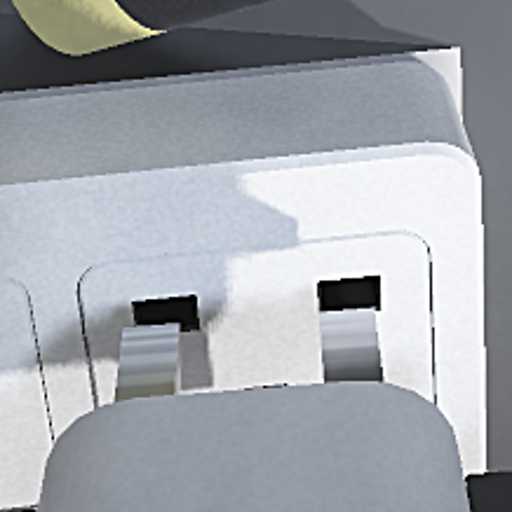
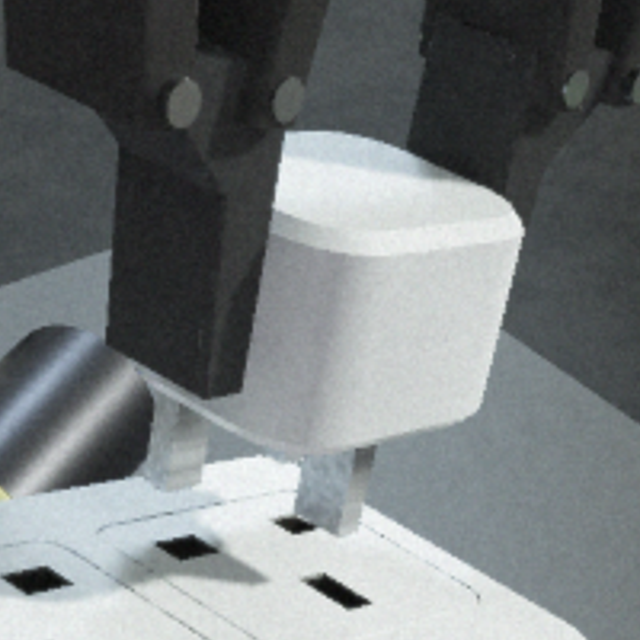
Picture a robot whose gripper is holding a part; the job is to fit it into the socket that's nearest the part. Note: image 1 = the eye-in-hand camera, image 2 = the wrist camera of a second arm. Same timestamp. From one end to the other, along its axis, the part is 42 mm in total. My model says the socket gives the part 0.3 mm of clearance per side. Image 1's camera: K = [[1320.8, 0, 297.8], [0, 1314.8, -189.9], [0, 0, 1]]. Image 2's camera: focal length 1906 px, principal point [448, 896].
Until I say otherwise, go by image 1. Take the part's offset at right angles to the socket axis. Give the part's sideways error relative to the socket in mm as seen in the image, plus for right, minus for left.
-1.1 mm
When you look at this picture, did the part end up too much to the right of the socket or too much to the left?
left
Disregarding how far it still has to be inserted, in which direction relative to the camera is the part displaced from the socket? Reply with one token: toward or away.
toward
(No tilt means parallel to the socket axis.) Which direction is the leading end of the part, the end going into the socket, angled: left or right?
right
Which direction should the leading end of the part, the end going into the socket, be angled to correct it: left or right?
left
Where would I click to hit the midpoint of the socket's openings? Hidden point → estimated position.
[264, 368]
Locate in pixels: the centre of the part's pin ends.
[256, 394]
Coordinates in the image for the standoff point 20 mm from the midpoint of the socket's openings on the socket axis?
[274, 504]
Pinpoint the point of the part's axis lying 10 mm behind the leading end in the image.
[257, 463]
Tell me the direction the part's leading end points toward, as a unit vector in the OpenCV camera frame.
[-0.04, -0.34, 0.94]
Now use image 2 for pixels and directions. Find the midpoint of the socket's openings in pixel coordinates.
[294, 565]
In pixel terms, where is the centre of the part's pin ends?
[282, 501]
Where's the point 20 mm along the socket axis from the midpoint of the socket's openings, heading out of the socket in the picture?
[328, 424]
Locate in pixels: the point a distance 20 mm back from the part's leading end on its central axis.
[311, 355]
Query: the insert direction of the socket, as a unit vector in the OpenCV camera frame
[-0.26, 0.81, 0.53]
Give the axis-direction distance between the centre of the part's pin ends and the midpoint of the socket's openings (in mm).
7.9
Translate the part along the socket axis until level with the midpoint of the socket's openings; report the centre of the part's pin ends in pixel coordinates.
[270, 555]
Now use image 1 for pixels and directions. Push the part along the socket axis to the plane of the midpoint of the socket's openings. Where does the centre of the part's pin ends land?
[253, 345]
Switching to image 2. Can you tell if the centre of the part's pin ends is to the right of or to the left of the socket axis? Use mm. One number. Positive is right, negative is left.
-3.5
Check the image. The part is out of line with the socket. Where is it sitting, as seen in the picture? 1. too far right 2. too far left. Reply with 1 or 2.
2
